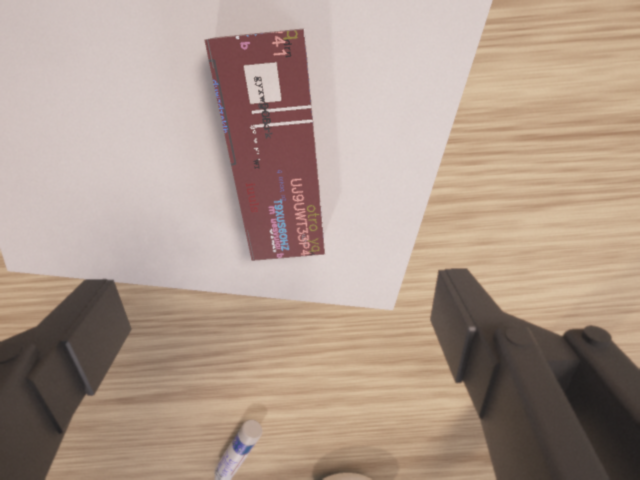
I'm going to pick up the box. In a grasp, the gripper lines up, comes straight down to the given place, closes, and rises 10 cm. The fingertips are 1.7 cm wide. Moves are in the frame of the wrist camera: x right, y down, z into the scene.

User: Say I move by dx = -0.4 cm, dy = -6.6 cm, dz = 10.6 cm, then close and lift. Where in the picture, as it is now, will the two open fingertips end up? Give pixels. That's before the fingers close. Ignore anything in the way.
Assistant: (218, 149) and (368, 145)

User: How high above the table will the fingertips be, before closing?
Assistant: 0.4 cm

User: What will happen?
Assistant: It's held firmly, and lifts cleanly.

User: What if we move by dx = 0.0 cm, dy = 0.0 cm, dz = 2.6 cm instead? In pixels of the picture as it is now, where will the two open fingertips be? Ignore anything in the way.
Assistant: (164, 291) and (410, 283)

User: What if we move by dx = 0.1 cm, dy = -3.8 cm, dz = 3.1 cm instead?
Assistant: (173, 179) and (409, 172)
